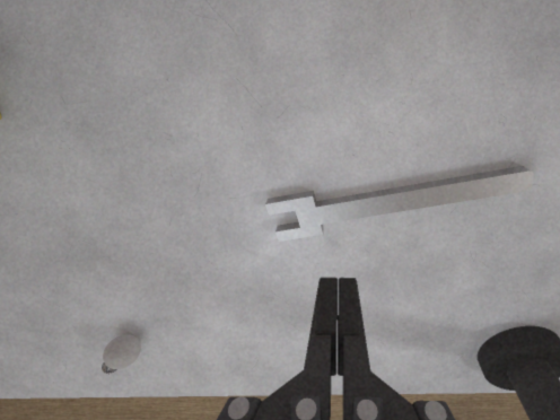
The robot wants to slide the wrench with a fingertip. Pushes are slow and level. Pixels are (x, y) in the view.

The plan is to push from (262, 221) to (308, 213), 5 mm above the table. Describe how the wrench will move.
It slides along with almost no turn.
